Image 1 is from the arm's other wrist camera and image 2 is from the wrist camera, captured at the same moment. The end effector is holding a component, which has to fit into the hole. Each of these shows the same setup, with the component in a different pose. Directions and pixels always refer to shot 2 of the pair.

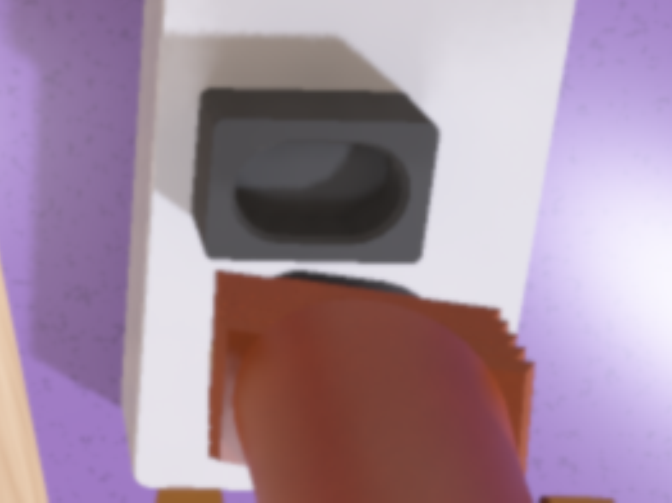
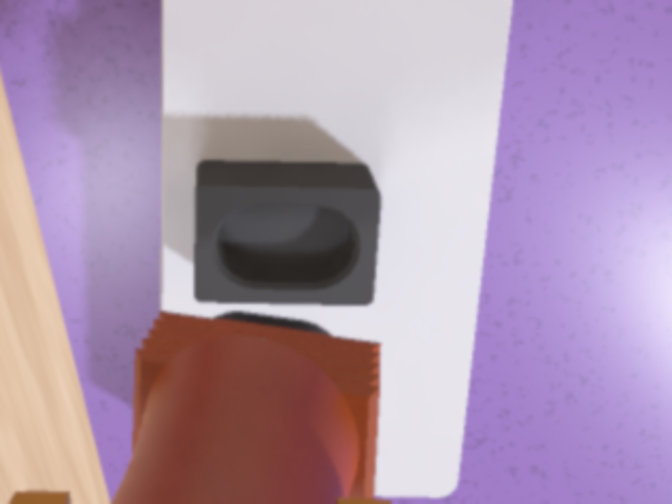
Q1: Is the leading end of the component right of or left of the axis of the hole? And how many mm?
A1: 5.4 mm left
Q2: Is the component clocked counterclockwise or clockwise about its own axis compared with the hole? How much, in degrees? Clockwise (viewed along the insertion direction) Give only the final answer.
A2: 0°

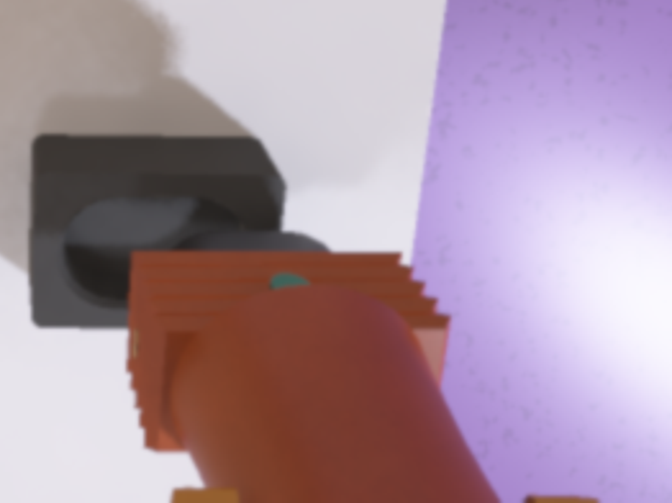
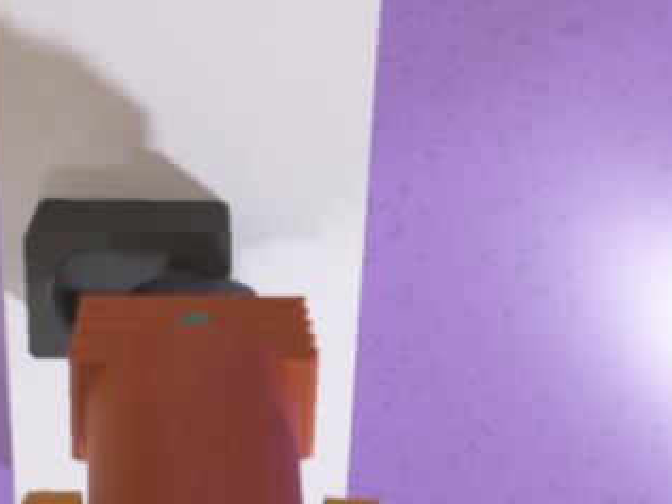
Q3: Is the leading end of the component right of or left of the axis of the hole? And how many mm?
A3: 11.5 mm right
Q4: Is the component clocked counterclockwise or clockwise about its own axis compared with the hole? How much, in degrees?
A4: 0°
